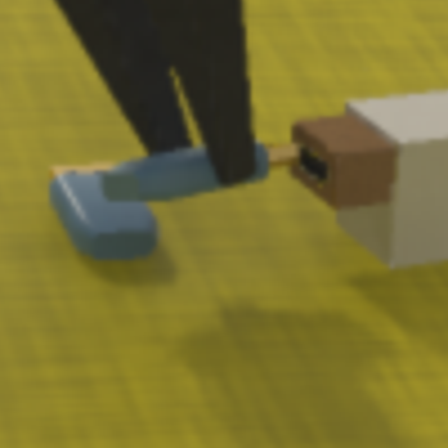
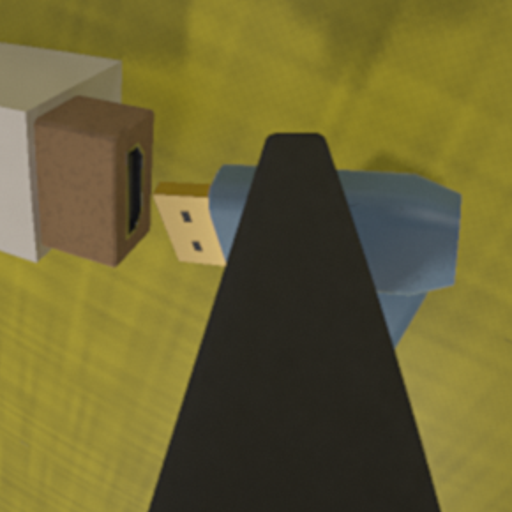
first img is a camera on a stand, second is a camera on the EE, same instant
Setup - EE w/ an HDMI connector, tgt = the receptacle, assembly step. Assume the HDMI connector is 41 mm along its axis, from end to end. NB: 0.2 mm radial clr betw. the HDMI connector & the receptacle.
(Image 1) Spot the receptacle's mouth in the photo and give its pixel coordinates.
[312, 164]

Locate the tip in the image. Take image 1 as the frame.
[279, 153]

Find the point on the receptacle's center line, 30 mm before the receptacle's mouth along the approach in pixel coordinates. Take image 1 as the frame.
[184, 180]

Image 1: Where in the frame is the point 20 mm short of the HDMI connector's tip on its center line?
[203, 169]

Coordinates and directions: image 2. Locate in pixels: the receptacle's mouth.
[134, 189]

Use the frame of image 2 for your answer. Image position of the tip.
[170, 218]

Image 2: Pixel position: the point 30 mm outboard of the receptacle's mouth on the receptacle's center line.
[325, 238]

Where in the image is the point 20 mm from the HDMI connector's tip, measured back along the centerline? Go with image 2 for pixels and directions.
[302, 228]

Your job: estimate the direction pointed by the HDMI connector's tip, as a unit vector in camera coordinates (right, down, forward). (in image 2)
[-0.94, -0.08, 0.32]

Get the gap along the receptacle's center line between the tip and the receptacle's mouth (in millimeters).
7.4

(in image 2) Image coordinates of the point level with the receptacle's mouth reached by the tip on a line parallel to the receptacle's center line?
[125, 206]

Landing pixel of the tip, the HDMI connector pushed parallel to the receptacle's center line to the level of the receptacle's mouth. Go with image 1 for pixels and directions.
[310, 149]

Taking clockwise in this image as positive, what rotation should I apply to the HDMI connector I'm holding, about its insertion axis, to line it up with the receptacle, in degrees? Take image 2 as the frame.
+19°

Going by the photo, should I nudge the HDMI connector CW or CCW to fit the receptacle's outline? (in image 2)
Nudge it 19° CW.

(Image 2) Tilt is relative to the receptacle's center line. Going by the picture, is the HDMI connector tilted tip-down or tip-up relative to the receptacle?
tip-down

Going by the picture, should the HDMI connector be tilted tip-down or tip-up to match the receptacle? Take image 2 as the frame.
tip-up

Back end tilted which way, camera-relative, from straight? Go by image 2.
Toward the camera.

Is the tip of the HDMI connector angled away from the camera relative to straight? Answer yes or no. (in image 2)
yes

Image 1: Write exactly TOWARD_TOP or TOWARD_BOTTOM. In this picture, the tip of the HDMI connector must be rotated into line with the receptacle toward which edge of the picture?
TOWARD_BOTTOM

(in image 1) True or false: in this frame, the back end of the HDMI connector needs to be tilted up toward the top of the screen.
True
